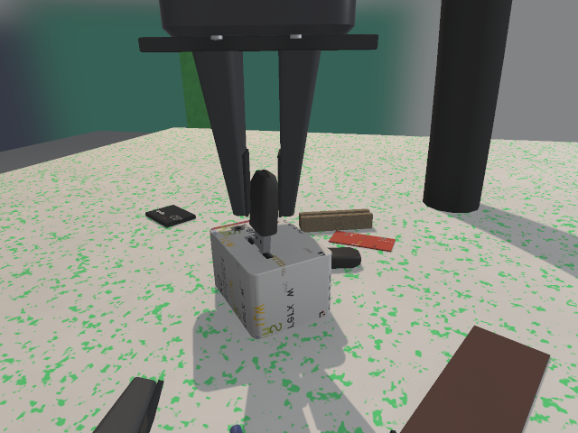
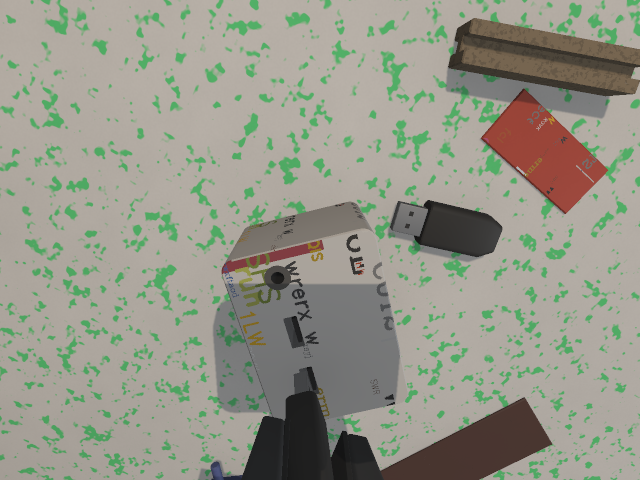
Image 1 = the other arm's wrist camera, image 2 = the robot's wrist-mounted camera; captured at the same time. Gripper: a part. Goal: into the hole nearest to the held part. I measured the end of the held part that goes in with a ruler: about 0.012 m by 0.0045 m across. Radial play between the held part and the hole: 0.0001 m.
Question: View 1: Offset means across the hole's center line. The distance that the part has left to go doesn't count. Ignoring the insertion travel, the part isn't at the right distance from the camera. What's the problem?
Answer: It's too far from the camera.
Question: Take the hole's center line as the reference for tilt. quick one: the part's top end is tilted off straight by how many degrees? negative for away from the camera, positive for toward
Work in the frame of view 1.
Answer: +4°
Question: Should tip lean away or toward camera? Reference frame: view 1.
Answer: toward
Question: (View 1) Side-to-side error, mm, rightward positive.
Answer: -2.1 mm
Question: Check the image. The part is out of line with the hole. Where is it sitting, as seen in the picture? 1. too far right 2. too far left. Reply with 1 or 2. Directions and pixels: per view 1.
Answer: 2
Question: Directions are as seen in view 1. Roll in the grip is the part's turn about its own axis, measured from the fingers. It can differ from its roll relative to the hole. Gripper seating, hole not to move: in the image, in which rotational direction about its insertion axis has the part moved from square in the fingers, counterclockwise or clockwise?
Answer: Counterclockwise
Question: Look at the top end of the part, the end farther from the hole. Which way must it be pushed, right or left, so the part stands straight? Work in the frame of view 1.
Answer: Left
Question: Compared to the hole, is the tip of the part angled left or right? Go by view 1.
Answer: Left.
